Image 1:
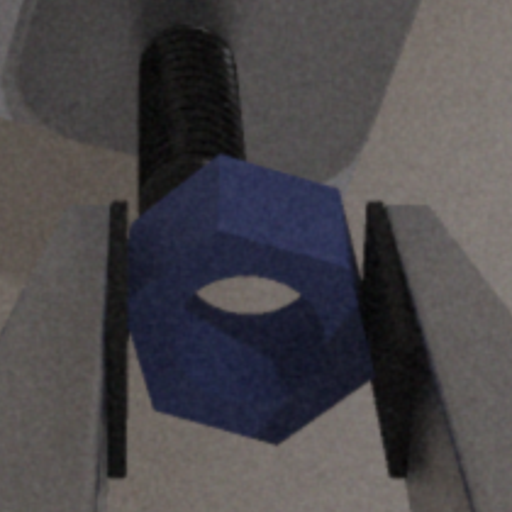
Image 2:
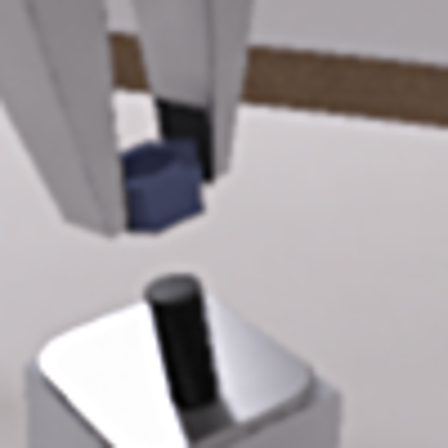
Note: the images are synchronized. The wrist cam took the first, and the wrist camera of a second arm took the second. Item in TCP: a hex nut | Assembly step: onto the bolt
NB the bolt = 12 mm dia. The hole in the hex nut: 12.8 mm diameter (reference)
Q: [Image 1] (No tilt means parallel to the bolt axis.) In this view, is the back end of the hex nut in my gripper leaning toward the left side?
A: Yes
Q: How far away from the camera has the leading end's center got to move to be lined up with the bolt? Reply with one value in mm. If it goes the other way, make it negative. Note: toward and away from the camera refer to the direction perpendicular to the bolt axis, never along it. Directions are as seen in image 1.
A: 5.2
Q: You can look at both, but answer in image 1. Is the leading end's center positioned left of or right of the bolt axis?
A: right
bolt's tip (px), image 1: (194, 209)
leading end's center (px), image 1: (247, 255)
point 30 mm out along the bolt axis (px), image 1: (207, 460)
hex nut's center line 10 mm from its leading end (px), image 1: (248, 339)
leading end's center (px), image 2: (156, 210)
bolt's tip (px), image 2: (172, 286)
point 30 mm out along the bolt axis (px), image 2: (144, 142)
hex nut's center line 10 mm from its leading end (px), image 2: (144, 163)
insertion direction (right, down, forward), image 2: [0.15, 0.89, 0.42]
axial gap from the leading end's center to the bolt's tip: 13.3 mm
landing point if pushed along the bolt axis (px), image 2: (168, 270)
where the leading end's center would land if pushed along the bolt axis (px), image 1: (237, 162)
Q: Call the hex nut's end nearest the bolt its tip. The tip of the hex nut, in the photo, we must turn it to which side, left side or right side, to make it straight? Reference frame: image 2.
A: left
